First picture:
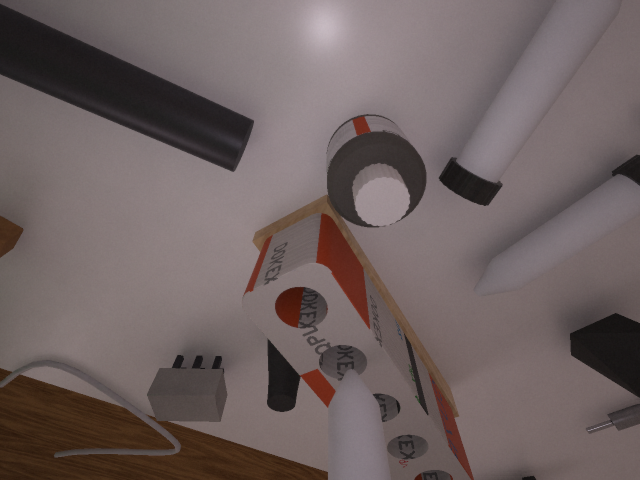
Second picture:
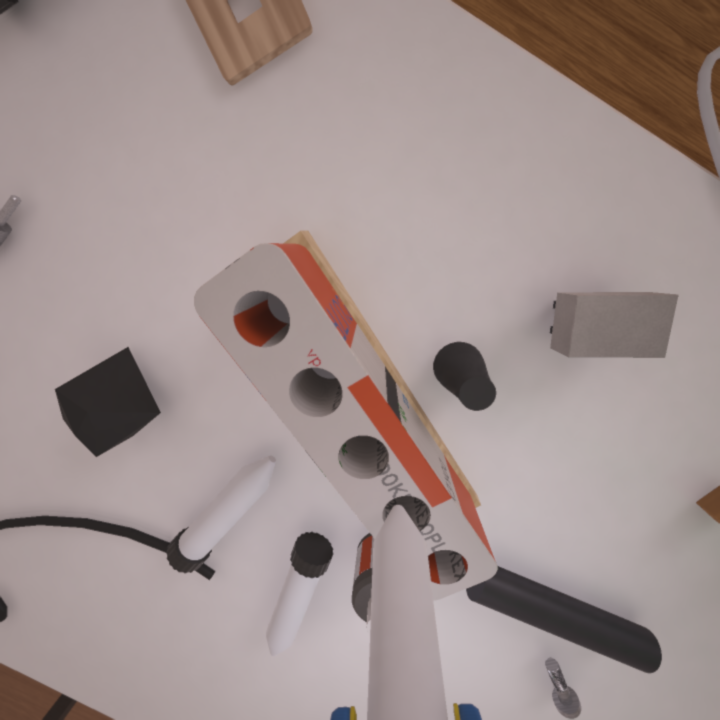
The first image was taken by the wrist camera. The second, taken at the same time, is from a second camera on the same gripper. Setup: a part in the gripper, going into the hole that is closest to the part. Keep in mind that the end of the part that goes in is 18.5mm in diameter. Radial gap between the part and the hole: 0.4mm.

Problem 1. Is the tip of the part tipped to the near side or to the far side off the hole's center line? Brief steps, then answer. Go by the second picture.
If it were straight, the part would be seen about 42° from end-on
It's seen about 46° from end-on
Its tail end leans 46 - 42 = 4° to the far side, so its tip points to the near side
=> Near side
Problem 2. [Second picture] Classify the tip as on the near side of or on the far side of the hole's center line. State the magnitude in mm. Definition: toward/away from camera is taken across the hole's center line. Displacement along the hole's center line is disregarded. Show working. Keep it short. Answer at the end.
The second picture: tip at (398, 509), hole at (406, 515)
The first picture: tip at (351, 373), hole at (342, 362)
Let g be the gap along the axis, d the offset away from the second picture's camera, and s the offset to the right in the second picture
s ≈ -3.1 mm
In the second picture it looks -2.4 mm out along the axis: 0.67 g + 0.74 d + 0.01 s = -2.4
In the first picture it looks 4.0 mm out along the axis: 0.75 g - 0.66 d + 0.02 s = 4.0
Solving: g = 1.4 mm, d = -4.5 mm
=> Near side, 4.5 mm
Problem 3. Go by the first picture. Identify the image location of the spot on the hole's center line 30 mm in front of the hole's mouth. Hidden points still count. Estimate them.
(344, 437)
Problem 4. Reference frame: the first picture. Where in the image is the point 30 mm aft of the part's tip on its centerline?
(356, 446)
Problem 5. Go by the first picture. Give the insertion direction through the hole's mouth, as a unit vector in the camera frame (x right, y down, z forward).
[0.03, -0.45, 0.89]
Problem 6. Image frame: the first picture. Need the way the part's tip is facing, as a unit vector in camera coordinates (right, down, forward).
[0.01, -0.39, 0.92]
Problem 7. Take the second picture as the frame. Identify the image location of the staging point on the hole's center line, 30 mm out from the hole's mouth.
(414, 584)
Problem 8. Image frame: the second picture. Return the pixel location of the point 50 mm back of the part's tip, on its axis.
(404, 657)
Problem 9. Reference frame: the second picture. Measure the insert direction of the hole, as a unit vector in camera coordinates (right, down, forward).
[0.05, -0.31, 0.95]
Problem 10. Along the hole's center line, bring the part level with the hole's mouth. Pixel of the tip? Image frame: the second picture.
(397, 506)
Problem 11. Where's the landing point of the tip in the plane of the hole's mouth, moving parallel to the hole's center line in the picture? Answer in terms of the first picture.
(350, 370)
